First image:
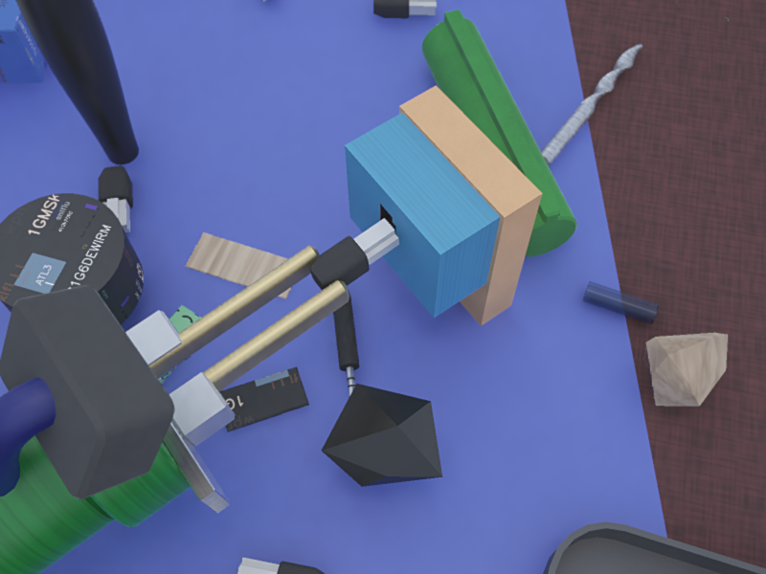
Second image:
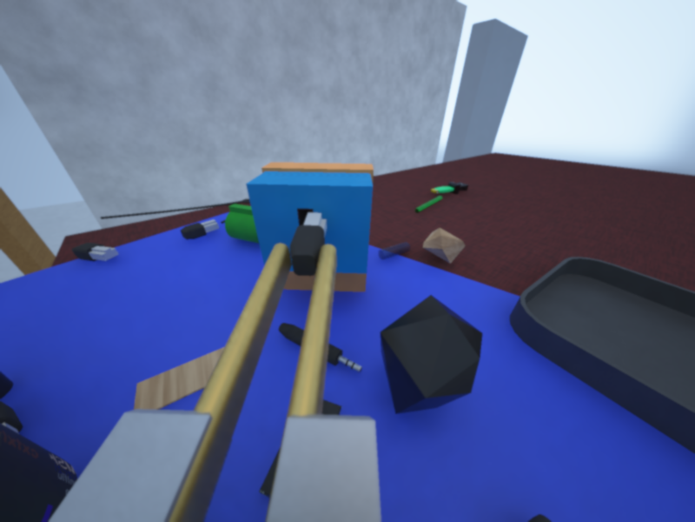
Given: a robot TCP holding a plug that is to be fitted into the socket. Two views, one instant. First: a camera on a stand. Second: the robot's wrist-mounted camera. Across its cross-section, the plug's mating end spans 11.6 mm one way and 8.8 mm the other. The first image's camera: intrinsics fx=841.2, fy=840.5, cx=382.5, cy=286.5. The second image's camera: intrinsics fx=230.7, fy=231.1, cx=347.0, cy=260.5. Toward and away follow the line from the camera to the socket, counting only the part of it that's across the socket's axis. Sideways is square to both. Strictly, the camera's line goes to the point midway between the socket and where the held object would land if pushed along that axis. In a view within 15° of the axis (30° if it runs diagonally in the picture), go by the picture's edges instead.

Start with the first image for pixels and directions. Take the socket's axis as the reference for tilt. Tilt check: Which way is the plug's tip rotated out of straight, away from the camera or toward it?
The tip is rotated 4° toward the camera.
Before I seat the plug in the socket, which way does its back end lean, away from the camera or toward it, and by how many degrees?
Away from the camera, by 4 degrees.
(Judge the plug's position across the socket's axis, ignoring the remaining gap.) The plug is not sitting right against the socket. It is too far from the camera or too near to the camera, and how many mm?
Too near to the camera, by 2.0 mm.
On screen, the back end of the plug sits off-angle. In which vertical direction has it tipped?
Down
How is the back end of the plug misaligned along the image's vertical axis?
Tilted down
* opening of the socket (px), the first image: (386, 219)
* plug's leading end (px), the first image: (390, 231)
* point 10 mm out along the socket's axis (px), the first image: (365, 232)
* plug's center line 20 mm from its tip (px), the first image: (349, 259)
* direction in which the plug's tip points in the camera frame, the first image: [0.80, -0.56, 0.20]
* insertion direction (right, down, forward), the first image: [0.81, -0.51, 0.27]
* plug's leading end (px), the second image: (315, 223)
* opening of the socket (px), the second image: (306, 220)
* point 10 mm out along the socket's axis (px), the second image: (302, 229)
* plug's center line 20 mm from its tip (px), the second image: (309, 244)
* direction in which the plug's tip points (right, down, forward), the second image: [0.02, -0.61, 0.79]
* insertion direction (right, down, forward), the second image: [0.04, -0.54, 0.84]
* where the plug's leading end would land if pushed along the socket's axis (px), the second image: (316, 221)
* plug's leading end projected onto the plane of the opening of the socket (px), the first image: (394, 229)
